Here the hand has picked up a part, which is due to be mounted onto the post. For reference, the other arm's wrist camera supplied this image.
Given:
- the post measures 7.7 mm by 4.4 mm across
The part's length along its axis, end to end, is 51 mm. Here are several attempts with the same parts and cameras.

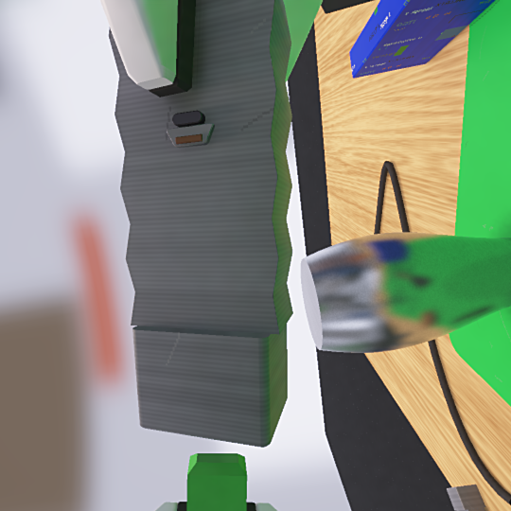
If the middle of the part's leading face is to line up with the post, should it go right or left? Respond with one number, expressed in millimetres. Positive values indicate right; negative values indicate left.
0.0

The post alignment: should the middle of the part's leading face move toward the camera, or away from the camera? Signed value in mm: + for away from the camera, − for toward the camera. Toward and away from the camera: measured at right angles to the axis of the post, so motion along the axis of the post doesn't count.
-1.8

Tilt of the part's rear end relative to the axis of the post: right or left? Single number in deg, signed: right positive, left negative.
-3
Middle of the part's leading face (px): [218, 411]
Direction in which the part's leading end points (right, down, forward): [0.03, 0.99, 0.15]
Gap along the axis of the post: 5.6 mm

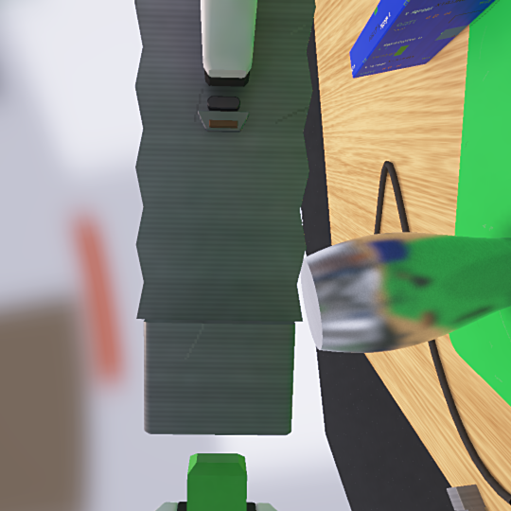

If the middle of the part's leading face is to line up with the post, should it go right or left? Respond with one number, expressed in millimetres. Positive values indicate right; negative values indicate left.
0.0

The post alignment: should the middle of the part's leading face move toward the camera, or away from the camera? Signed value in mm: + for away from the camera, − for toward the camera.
0.0

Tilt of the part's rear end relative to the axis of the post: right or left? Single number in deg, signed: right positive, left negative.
0
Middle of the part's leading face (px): [218, 409]
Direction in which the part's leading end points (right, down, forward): [-0.02, 0.99, 0.10]
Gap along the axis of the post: 6.7 mm
